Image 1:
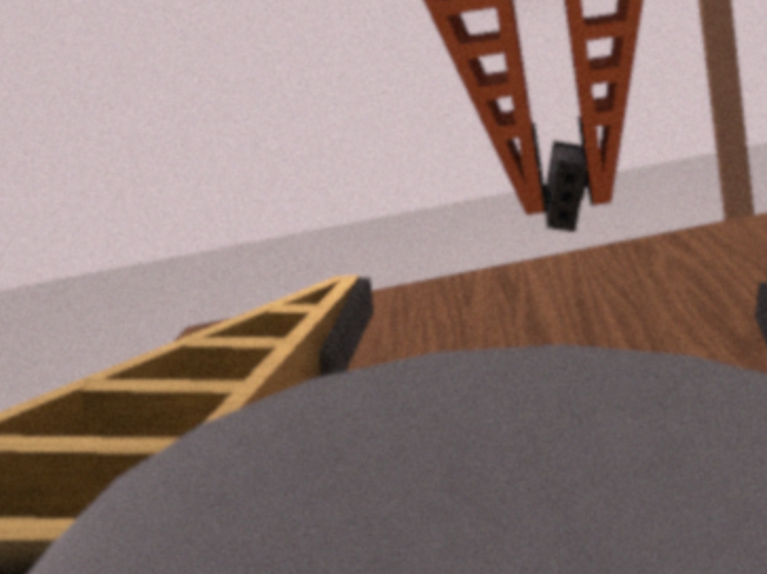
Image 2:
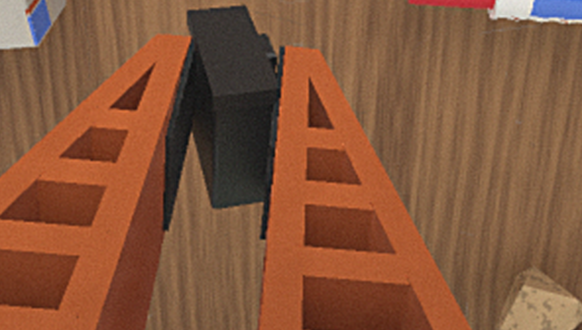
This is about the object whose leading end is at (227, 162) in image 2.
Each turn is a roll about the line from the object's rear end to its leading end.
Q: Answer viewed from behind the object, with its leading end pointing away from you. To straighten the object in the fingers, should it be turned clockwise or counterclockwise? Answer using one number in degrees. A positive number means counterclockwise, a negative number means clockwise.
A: -18
